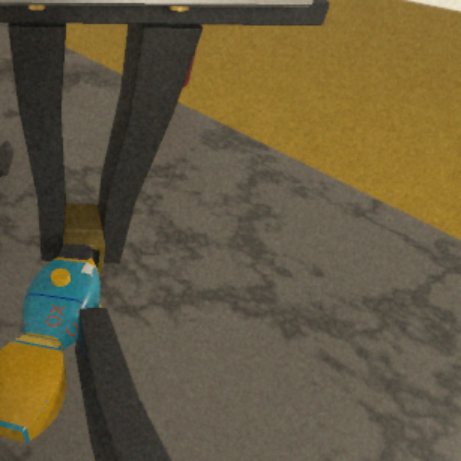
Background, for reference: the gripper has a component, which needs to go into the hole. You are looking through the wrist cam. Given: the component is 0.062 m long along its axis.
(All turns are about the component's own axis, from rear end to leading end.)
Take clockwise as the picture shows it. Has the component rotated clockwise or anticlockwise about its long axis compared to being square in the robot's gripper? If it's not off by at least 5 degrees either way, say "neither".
Anticlockwise

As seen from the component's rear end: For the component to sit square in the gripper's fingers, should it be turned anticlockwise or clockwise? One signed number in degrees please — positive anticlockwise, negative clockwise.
-11.5
